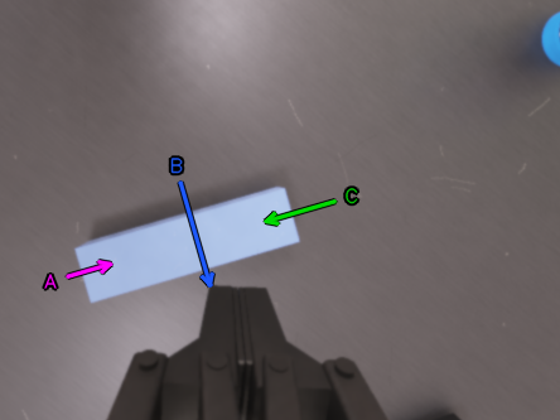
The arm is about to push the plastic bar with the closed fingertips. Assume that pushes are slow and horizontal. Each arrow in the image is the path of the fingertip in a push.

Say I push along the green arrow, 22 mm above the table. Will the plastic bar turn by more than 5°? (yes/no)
no
